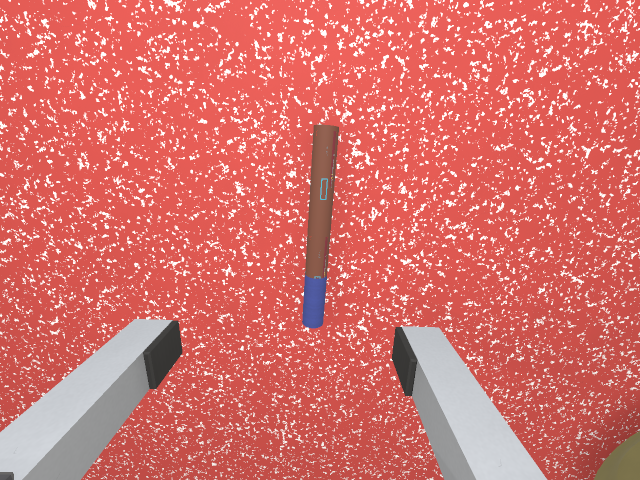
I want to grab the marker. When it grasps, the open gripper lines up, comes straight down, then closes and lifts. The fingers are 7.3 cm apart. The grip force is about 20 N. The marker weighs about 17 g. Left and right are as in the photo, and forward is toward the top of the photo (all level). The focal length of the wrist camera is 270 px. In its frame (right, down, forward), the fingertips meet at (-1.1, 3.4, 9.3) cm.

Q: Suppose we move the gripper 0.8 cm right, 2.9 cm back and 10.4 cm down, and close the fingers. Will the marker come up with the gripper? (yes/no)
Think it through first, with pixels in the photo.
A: Open fingertips: (268, 283) and (365, 286)
Their height above the table: 0.6 cm
Way in: clear.
The fingers overlap it by 1.0 cm from their tips.
Width at the pads: 1.6 cm
Once gripped, the pads press on it head-on.
Weight: about 17 g
Center of mass: (318, 234), 3.9 cm horizontally from the middle of where it's gripped
The pads can hold that.
Answer: yes
